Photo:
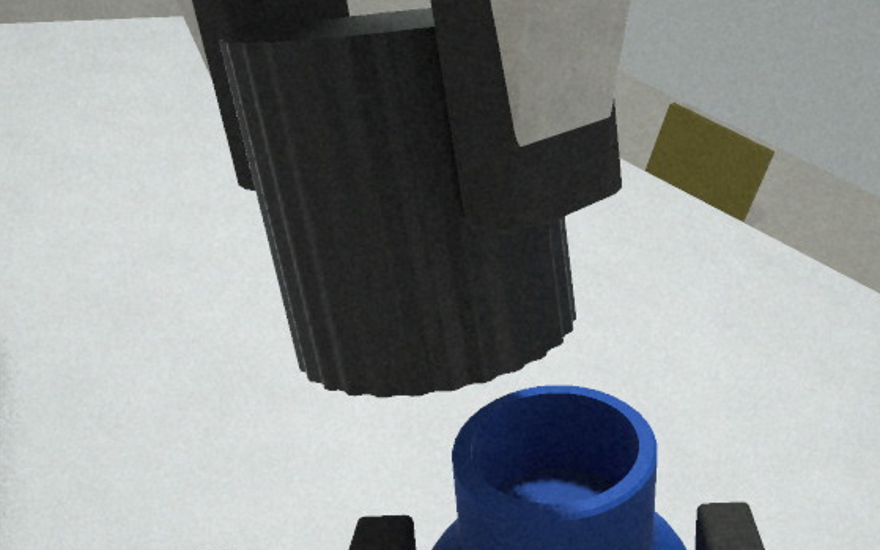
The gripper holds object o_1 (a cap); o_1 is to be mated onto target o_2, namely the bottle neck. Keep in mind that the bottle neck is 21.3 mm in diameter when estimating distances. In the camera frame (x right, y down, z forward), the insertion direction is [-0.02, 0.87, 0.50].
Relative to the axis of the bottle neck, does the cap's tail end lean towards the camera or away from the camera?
Away
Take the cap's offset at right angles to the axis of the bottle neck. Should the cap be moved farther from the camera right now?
No
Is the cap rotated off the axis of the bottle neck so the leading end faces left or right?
Right
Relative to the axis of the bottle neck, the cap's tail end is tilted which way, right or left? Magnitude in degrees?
Left, 5 deg
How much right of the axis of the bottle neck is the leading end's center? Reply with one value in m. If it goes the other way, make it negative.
-0.0108
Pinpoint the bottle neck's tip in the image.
(555, 443)
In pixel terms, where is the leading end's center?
(440, 331)
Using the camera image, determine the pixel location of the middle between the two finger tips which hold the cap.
(415, 190)
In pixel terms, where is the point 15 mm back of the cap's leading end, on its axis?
(413, 180)
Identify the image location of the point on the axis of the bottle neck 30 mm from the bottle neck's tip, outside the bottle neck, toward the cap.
(550, 175)
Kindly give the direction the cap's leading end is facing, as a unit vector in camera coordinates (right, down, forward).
[0.09, 0.93, 0.36]
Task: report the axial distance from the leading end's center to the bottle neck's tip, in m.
0.0132 m
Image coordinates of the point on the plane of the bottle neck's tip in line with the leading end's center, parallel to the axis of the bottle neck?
(450, 437)
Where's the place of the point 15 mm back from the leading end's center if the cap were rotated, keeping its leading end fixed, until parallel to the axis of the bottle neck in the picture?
(426, 188)
